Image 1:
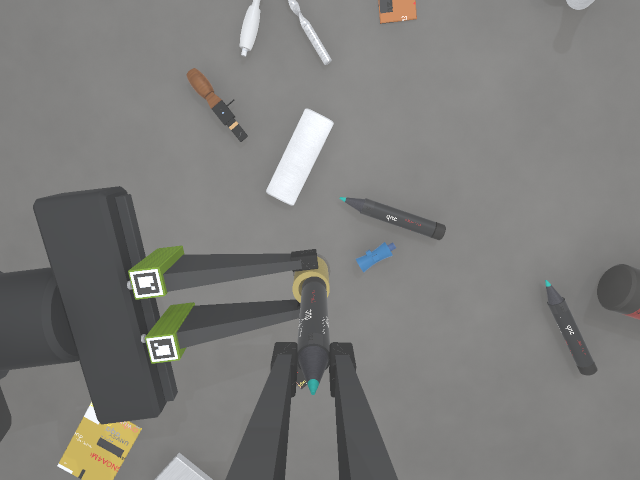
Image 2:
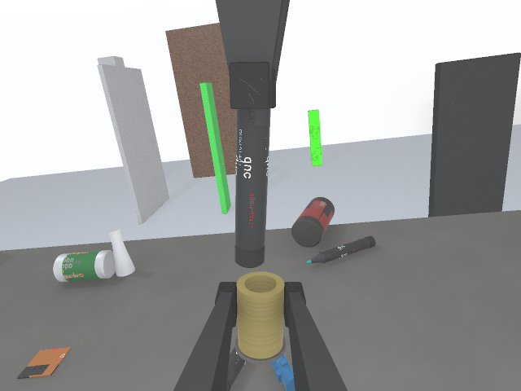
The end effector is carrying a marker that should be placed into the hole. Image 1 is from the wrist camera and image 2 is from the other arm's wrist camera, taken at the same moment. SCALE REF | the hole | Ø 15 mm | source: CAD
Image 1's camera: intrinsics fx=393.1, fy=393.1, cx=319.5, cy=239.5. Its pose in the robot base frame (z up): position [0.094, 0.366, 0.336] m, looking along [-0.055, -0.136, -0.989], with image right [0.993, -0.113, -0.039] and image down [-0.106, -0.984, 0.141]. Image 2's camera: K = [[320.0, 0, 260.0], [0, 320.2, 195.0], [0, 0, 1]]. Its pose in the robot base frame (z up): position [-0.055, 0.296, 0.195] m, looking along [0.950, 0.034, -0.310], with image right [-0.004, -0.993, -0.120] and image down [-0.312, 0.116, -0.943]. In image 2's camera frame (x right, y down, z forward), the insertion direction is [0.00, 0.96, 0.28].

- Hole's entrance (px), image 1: [311, 289]
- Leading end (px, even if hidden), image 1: [314, 287]
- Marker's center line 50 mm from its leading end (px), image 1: [313, 332]
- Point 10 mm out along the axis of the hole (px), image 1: [310, 295]
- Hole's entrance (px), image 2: [260, 283]
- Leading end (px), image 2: [249, 261]
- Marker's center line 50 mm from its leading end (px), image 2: [252, 153]
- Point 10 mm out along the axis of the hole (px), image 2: [260, 264]
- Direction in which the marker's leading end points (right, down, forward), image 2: [-0.03, 0.96, 0.28]
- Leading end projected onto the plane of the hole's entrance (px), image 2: [249, 280]
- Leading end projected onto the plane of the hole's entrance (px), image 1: [314, 280]

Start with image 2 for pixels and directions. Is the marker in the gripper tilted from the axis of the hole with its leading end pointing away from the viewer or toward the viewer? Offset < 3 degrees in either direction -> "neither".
neither

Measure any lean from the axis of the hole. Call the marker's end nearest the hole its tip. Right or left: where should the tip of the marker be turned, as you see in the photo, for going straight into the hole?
right

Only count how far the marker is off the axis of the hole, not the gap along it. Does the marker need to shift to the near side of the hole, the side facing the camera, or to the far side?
near

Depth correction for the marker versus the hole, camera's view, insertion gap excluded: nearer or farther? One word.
nearer
